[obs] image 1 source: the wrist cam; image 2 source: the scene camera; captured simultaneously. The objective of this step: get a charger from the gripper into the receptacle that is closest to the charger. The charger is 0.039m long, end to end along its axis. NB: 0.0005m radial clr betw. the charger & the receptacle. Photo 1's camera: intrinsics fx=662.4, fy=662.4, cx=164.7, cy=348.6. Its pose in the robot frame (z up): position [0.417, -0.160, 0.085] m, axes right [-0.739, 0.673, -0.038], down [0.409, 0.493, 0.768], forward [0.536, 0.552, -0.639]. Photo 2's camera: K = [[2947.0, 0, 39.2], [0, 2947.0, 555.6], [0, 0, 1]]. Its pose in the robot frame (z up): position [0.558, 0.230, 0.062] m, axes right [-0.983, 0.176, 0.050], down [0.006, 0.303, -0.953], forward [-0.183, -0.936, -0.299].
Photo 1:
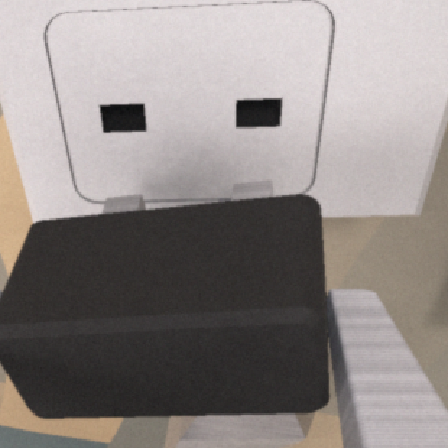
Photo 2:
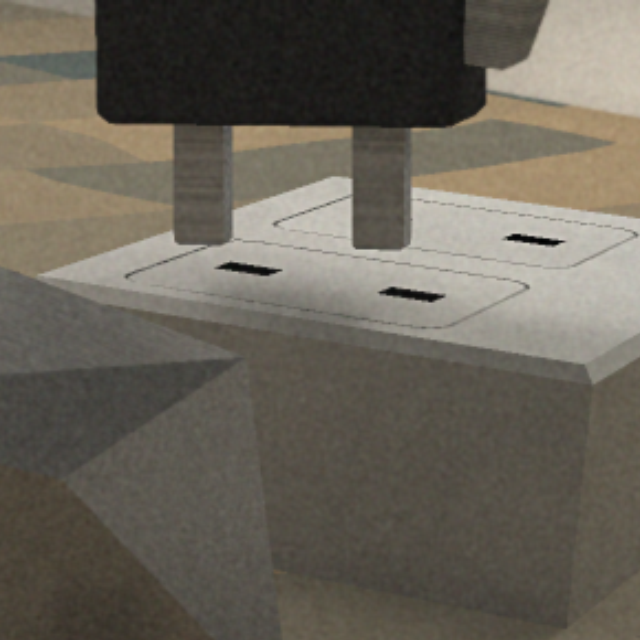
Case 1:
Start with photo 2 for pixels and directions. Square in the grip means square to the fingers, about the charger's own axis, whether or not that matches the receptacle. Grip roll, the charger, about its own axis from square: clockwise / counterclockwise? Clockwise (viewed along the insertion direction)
Counterclockwise
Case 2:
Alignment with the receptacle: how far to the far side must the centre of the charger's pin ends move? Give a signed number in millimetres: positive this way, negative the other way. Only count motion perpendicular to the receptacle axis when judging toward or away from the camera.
10.4
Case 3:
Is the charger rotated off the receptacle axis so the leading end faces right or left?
Right
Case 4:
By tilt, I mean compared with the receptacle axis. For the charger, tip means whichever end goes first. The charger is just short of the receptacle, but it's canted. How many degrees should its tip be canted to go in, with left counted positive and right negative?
+4°
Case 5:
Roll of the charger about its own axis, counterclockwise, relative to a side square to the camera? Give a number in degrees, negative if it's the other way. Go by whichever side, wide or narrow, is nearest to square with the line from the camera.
-15
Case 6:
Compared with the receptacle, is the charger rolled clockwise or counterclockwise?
Counterclockwise
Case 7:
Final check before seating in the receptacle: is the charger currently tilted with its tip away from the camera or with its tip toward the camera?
It is tilted with its tip 4° toward the camera.
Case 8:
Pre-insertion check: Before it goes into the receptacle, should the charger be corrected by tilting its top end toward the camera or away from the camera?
Its top end should be tilted 4° toward the camera.
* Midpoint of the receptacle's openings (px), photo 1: (190, 115)
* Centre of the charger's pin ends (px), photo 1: (189, 197)
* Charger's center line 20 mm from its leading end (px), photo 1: (174, 276)
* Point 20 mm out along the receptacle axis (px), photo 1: (188, 191)
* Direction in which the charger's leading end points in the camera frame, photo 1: [0.13, -0.75, 0.65]
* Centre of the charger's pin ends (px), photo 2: (291, 245)
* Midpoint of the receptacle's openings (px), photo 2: (328, 281)
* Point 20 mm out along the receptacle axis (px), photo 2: (341, 120)
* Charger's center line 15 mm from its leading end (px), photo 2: (291, 120)
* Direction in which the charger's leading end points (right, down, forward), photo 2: [0.02, 0.97, 0.23]
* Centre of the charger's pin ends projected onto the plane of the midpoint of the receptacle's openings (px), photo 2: (287, 296)
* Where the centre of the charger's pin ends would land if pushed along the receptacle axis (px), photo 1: (189, 175)
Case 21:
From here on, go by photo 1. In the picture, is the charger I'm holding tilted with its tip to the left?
No
